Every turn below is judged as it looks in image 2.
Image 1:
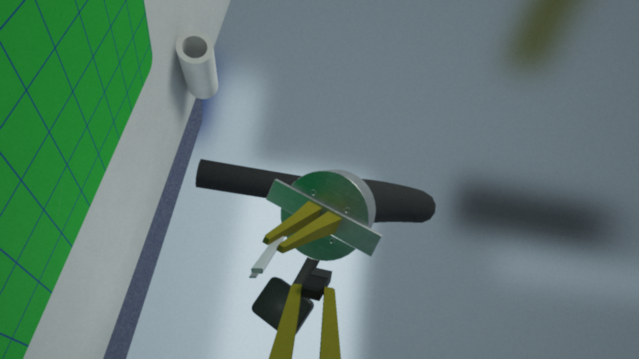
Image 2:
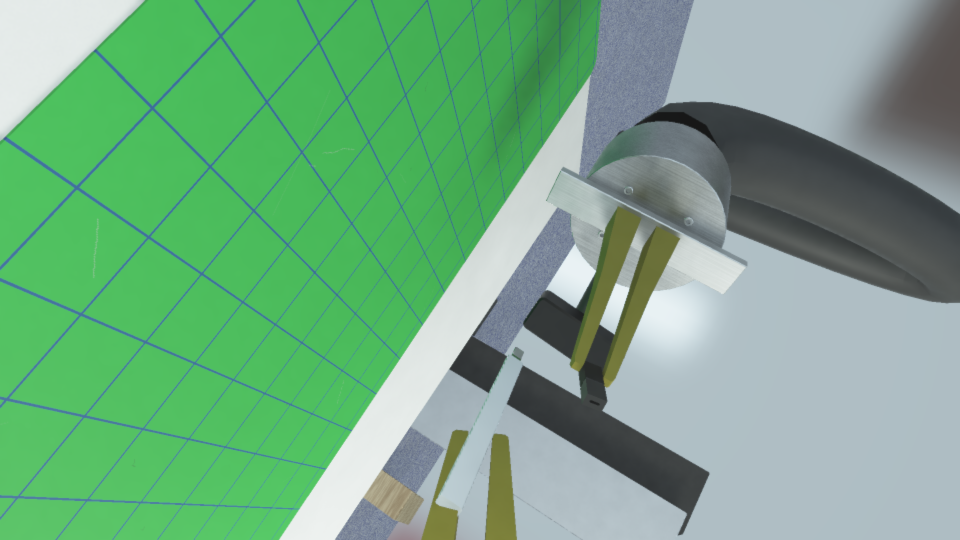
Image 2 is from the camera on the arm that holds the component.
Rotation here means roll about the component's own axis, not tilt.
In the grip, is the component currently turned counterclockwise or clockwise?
clockwise
